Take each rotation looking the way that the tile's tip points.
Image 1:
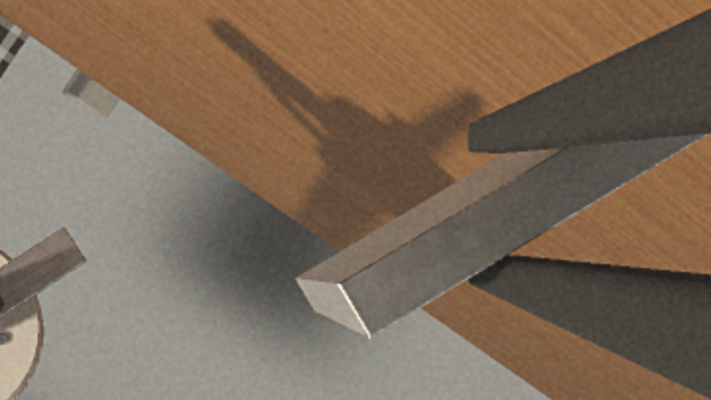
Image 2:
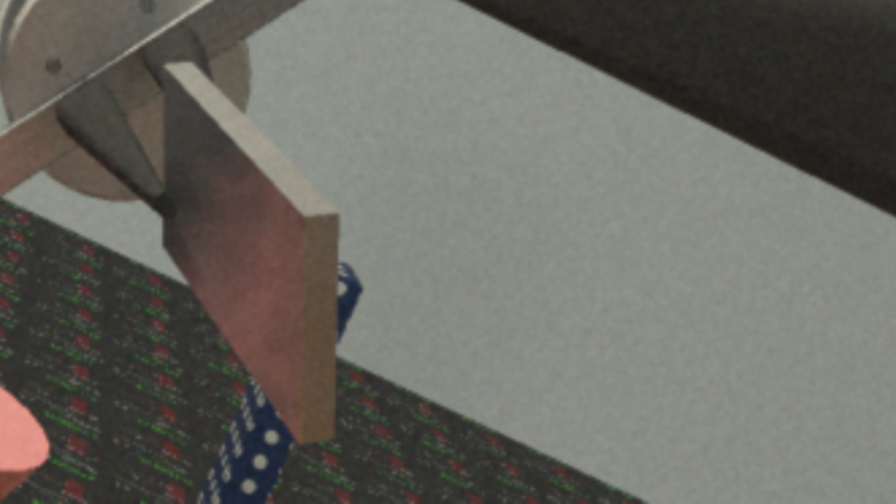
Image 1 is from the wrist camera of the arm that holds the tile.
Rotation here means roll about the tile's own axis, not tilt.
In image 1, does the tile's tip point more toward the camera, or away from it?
away
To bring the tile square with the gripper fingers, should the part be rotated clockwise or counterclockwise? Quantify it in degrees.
clockwise, 31 degrees
